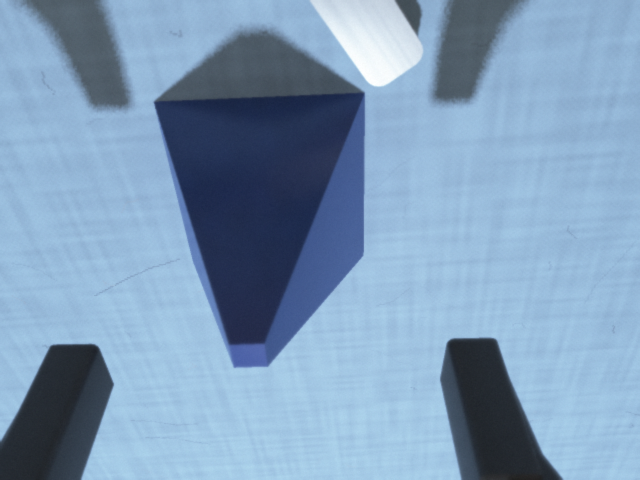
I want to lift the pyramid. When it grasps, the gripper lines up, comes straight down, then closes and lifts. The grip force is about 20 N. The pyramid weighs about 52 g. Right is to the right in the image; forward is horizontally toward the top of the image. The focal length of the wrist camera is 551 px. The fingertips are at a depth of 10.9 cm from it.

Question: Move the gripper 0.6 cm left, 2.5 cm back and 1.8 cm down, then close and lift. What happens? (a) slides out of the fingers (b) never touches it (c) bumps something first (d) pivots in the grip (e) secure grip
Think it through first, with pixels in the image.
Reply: Open fingertips: (130, 369) and (393, 365)
Their height above the table: 3.7 cm
Way in: clear.
Between the pads: nothing. They close 1.3 cm to the side of it.
Answer: b
